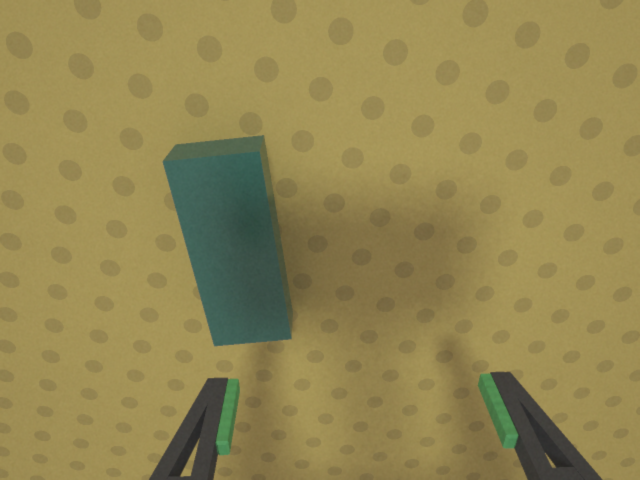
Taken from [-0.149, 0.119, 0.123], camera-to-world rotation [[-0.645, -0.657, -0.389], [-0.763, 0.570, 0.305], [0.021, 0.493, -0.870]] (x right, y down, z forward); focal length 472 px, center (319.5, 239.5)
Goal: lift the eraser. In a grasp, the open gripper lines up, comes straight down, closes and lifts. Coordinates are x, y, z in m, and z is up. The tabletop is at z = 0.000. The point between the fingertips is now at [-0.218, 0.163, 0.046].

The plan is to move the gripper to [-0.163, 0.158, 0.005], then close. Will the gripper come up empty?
Yes
